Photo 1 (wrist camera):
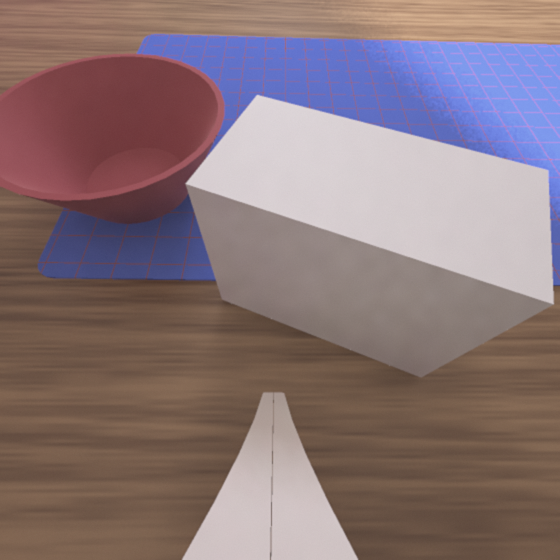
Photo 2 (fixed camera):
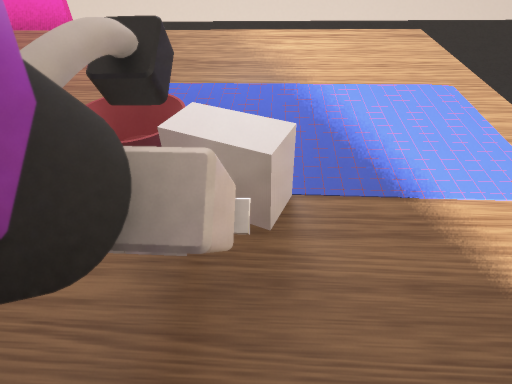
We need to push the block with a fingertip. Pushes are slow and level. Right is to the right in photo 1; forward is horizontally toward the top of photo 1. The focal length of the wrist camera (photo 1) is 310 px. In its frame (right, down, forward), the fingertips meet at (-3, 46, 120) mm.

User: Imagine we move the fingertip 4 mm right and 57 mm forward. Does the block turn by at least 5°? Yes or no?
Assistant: Yes
